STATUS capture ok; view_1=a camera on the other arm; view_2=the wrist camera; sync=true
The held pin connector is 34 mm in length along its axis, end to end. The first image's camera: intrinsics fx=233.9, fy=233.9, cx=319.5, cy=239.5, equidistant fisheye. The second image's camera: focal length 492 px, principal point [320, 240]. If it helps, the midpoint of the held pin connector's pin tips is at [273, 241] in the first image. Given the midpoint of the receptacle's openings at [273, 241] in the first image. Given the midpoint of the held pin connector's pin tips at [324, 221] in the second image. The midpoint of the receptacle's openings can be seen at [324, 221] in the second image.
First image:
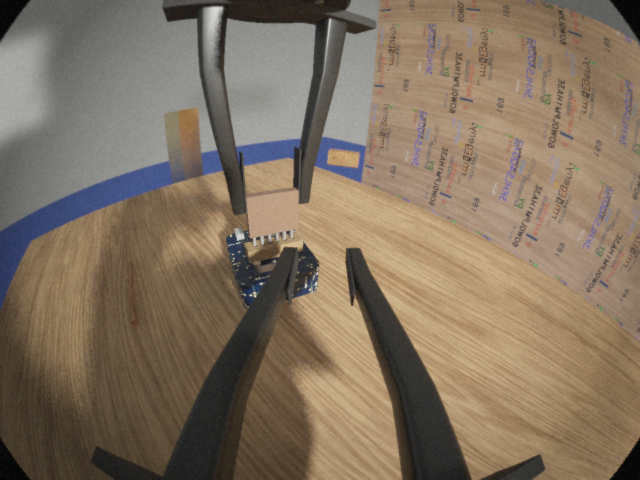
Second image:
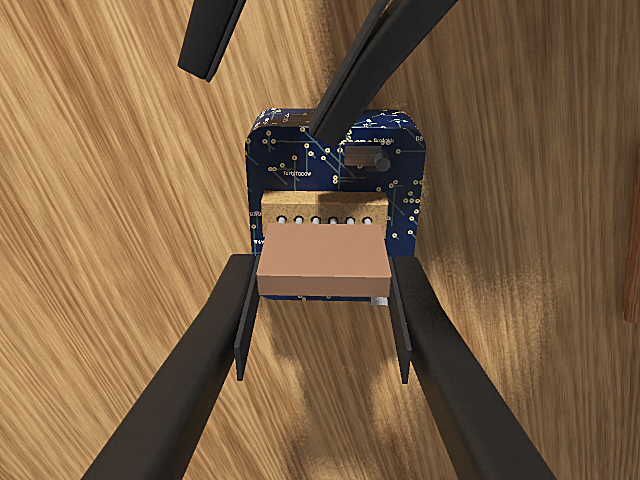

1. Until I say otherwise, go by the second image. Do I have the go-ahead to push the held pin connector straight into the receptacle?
Yes. It's lined up and straight, so push it straight in.
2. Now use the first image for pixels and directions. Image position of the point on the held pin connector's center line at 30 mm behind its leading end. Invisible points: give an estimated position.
[271, 199]
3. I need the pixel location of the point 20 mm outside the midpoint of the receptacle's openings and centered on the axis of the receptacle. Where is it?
[272, 214]
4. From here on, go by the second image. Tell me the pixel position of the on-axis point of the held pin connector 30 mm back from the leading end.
[323, 276]
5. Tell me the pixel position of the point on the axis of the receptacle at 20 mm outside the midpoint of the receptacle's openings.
[323, 255]
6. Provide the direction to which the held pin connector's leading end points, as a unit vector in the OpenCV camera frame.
[0.02, -0.48, 0.88]
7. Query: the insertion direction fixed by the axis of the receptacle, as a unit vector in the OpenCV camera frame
[0.02, -0.48, 0.88]
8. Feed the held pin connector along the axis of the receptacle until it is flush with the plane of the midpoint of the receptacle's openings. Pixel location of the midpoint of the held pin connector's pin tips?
[324, 220]
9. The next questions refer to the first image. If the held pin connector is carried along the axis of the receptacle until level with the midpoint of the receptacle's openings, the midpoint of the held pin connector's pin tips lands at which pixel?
[273, 241]
